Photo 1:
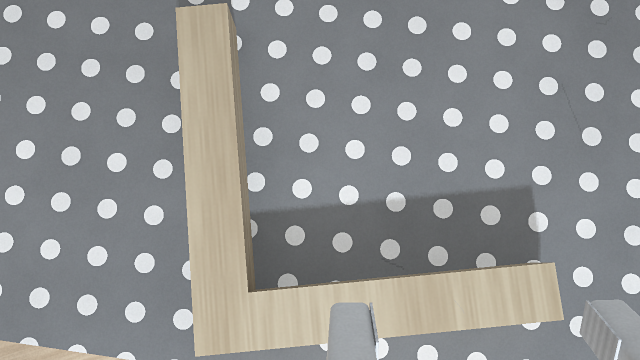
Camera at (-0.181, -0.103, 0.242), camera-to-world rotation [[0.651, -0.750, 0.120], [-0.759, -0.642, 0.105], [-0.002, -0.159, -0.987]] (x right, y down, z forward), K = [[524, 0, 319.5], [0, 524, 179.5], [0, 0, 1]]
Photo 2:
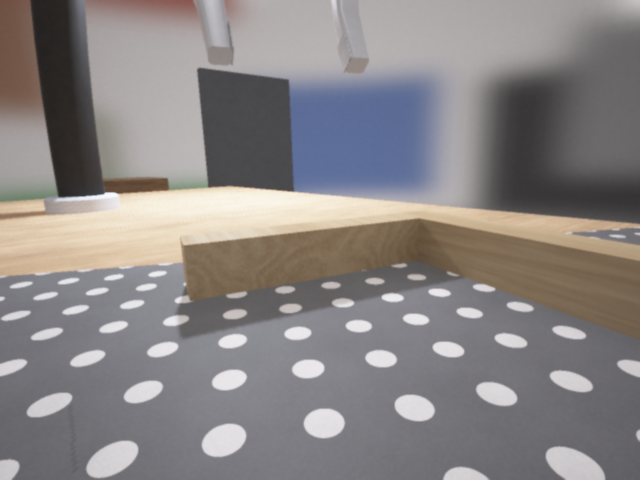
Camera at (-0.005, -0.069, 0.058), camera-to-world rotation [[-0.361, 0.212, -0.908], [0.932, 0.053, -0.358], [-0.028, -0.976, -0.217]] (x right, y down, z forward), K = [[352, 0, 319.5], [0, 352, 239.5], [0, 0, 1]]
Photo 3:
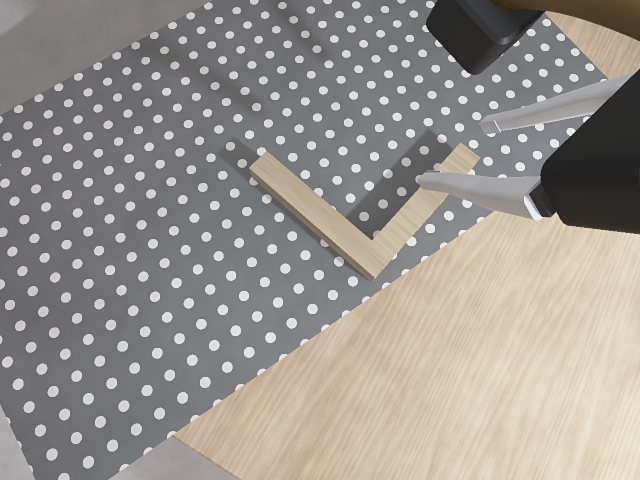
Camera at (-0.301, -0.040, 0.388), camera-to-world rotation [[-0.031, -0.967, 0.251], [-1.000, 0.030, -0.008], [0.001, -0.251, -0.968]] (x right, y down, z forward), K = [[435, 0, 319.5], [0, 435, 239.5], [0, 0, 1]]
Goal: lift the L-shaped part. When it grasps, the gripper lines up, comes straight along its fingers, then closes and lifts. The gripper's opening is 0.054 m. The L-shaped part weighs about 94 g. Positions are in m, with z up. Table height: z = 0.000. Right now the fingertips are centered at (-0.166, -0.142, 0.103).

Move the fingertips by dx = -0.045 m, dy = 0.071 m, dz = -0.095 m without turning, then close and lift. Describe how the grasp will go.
A finger hits the L-shaped part on the way in.
